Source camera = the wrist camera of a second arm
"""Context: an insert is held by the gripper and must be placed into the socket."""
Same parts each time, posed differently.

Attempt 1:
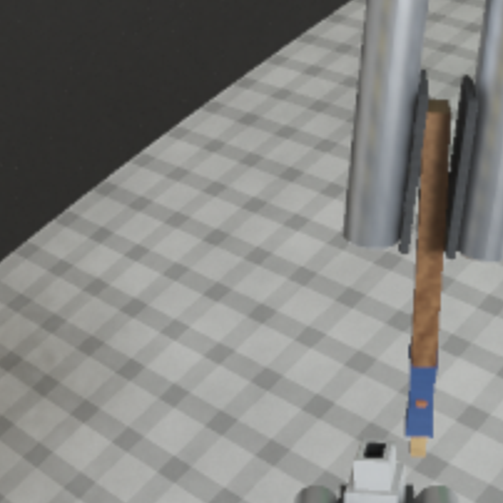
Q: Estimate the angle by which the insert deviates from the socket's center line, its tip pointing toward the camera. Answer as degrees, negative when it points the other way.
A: -1
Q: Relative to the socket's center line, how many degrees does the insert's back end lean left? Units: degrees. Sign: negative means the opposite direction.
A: -3
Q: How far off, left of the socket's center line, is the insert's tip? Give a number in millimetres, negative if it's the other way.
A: -7.5
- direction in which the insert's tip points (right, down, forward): [-0.02, 0.88, 0.47]

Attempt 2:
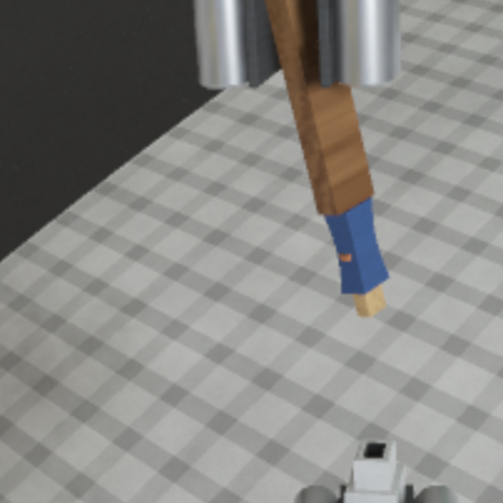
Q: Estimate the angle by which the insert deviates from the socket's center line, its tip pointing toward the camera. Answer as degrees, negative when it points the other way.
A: 1
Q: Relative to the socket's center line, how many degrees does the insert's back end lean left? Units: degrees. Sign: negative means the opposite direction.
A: 11
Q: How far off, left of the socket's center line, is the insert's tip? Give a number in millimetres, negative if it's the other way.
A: -0.1
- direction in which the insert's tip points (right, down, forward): [0.22, 0.88, 0.43]

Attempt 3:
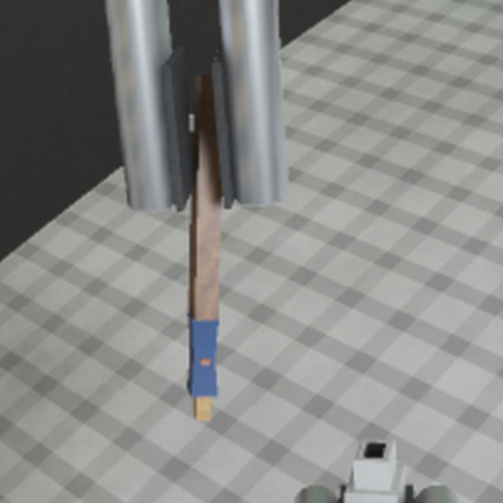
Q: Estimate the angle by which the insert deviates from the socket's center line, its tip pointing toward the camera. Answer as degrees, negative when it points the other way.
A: 13
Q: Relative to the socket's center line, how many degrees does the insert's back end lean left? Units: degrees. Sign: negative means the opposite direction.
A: -5
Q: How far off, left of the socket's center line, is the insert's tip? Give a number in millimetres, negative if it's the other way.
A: 30.5
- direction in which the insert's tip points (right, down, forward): [-0.04, 0.97, 0.24]

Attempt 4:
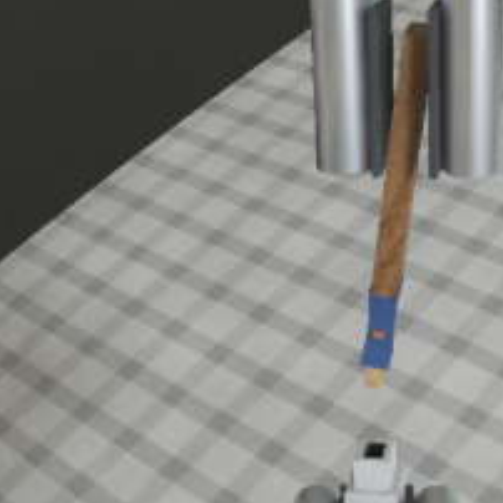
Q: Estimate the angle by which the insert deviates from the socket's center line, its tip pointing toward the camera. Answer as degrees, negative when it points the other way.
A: -5
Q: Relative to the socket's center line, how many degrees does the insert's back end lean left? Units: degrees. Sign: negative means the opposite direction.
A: -8
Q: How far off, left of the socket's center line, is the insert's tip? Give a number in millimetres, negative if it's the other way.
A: -0.1
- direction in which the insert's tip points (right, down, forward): [-0.11, 0.84, 0.53]

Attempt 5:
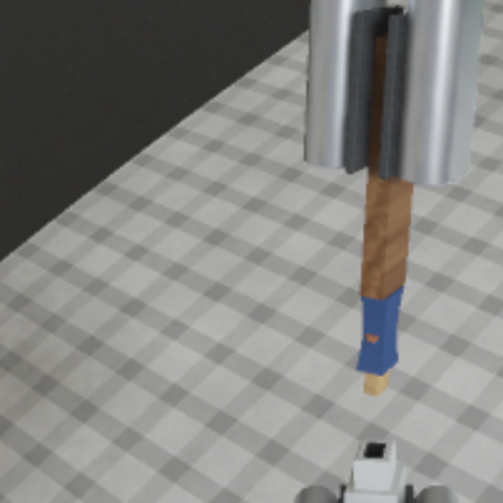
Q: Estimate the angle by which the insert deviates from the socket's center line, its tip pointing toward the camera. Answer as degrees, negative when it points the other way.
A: 1
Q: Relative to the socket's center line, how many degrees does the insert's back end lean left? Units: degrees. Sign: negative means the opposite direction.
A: -5
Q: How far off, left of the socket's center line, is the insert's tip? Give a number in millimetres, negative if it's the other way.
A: -0.4
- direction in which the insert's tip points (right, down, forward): [-0.06, 0.90, 0.44]

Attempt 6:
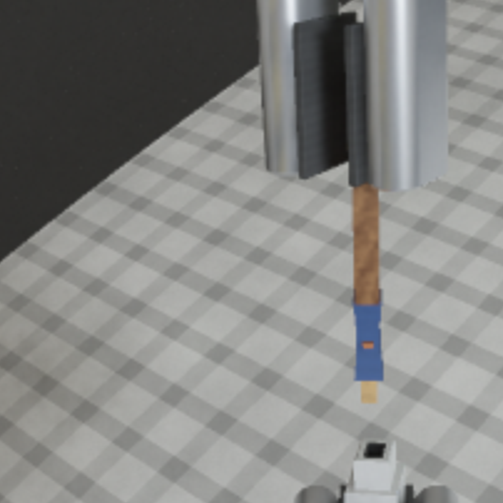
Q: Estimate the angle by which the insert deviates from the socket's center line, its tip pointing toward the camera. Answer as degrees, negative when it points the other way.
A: 4
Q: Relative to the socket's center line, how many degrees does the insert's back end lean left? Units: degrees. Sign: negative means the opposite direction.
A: 0
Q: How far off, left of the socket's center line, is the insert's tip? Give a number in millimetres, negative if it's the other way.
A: 0.7
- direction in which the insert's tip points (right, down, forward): [0.02, 0.92, 0.39]

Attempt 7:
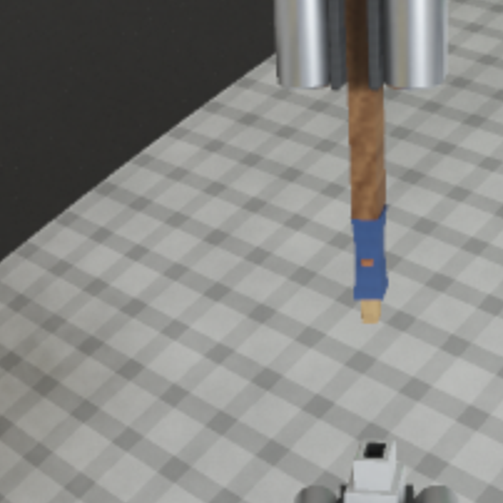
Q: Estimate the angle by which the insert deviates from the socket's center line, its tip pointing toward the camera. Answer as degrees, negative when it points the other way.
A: 0
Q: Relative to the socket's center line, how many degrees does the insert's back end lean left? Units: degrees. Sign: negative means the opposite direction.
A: 0
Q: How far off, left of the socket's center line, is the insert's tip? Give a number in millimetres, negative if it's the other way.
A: 0.0
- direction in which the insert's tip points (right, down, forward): [0.03, 0.89, 0.46]

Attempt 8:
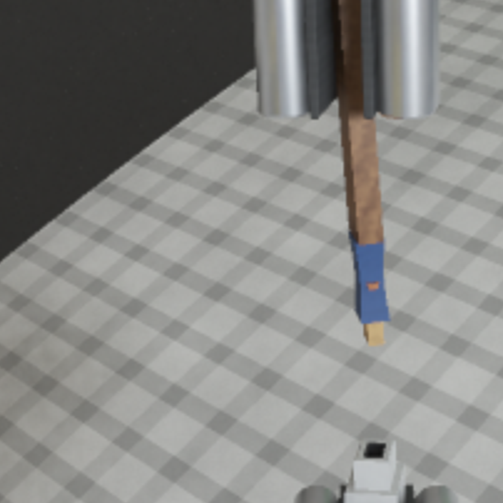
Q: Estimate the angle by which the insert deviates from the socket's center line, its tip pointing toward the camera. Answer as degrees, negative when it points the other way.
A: 1
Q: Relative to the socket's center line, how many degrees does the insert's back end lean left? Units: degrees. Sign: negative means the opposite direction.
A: 3
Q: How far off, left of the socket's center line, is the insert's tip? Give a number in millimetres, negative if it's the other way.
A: -0.3
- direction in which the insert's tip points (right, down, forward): [0.08, 0.90, 0.44]
